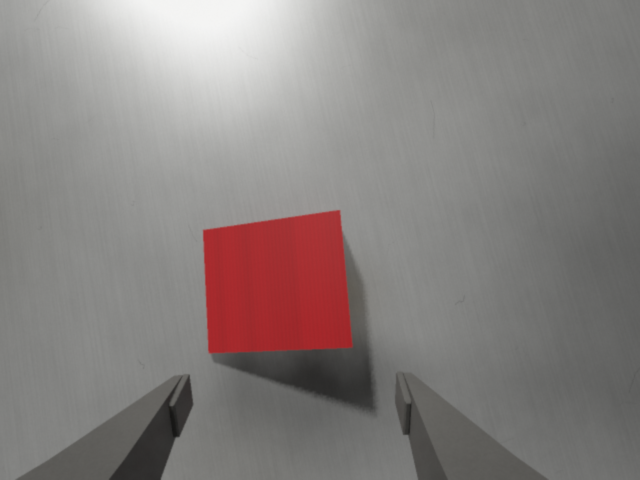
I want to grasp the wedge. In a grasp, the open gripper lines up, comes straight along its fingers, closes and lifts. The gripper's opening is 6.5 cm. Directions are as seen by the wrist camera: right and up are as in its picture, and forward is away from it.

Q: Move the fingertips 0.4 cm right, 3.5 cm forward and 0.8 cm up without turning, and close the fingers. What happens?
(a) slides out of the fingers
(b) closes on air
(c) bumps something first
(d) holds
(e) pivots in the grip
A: a

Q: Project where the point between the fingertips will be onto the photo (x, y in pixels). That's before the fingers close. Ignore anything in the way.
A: [309, 336]

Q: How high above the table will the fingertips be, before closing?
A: 1.0 cm

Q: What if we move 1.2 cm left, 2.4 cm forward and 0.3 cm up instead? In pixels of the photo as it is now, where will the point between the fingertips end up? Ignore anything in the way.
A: [265, 356]

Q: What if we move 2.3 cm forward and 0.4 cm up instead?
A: [297, 356]

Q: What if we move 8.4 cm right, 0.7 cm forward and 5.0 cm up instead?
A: [543, 231]

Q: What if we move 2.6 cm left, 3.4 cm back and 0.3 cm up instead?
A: [174, 425]

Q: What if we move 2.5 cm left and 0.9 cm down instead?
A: [215, 417]

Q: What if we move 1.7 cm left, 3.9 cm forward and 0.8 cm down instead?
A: [258, 373]
